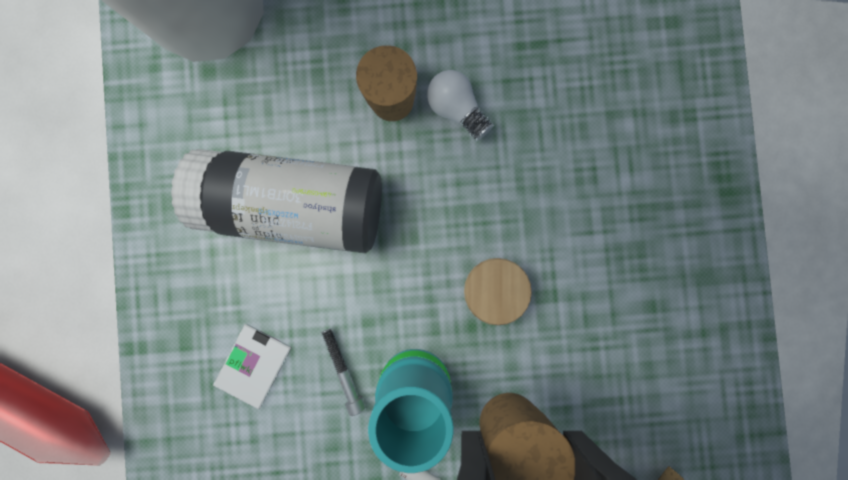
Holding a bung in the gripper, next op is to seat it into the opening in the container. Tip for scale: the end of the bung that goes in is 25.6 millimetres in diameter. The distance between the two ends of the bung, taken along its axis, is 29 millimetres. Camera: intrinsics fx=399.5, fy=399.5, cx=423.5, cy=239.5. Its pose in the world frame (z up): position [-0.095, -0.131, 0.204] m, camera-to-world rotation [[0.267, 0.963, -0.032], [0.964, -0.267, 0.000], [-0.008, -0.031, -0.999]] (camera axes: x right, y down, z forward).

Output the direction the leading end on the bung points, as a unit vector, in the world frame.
[-0.03, 0.00, -1.00]
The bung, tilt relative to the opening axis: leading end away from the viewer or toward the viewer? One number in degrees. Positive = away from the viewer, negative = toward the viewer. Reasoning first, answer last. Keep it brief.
Leading end at (509, 422)
20 mm back along its center line: (522, 450)
If it were straight, that would be at (521, 448)
The difference has a component of 2.0 px away from the viewer
At about 3.15 px/mm, that's 2.0 / 3.15 = 0.6 mm
Its back end leans asin(0.6 / 20) = 2° that way, so its leading end points toward the viewer
=> -2
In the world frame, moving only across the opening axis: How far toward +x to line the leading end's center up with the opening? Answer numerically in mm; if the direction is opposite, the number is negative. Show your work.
Move to the right ≈ -36.8 mm, along [0.09, 1.00, 0.00]
Move away from the viewer ≈ -3.5 mm, along [1.00, -0.09, 0.00]
x: -36.8 × 0.09 + -3.5 × 1.0 = -6.8 mm
=> -6.8
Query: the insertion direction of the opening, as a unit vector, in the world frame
[0.00, 0.00, -1.00]
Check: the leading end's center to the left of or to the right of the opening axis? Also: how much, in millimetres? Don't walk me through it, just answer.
right, 36.8 mm
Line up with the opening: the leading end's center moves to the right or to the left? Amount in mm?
left, 36.8 mm
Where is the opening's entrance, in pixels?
(410, 430)
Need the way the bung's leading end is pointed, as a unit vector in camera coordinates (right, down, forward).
[0.00, 0.00, 1.00]
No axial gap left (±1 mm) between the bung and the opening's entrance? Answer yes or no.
yes
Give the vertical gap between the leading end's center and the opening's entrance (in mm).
0.5 mm
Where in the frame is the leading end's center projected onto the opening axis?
(410, 431)
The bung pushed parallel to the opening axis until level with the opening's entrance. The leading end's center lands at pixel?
(509, 421)
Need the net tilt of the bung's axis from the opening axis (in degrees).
2°
